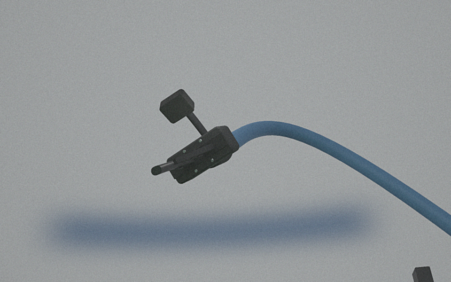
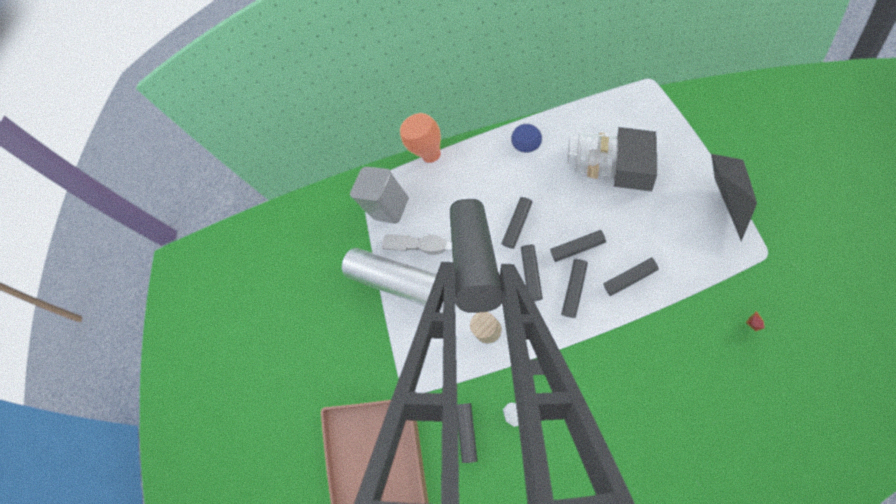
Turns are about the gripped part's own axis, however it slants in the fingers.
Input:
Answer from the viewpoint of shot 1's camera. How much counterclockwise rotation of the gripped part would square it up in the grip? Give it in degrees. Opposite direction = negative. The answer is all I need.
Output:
7
